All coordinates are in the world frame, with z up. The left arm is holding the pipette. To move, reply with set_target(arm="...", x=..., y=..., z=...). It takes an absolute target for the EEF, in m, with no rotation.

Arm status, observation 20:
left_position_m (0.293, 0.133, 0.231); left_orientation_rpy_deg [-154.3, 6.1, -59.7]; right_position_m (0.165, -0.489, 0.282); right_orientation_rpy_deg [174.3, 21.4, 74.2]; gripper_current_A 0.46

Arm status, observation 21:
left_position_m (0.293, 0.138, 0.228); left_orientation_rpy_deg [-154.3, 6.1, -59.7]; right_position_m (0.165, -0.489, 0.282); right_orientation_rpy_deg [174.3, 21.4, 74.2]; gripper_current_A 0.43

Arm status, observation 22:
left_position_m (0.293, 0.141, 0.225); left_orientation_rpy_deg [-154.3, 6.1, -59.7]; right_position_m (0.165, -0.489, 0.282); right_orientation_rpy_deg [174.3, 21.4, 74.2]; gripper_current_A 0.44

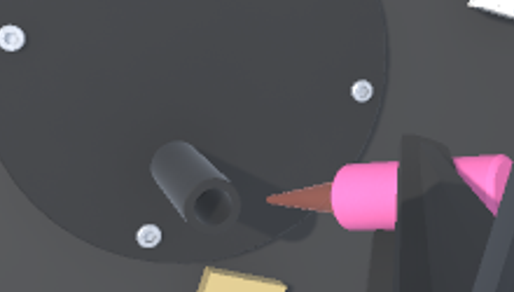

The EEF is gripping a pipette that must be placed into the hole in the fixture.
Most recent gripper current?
0.44 A
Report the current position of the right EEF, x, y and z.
(0.165, -0.489, 0.282)
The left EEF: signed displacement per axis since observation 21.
(0.000, 0.003, -0.003)
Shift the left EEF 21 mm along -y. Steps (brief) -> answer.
Now at (0.293, 0.141, 0.225)
Move by (0.000, -0.021, 0.000)
x: 0.293 + 0.000 = 0.293
y: 0.141 - 0.021 = 0.120
z: 0.225 + 0.000 = 0.225
So: set_target(arm="left", x=0.293, y=0.120, z=0.225)
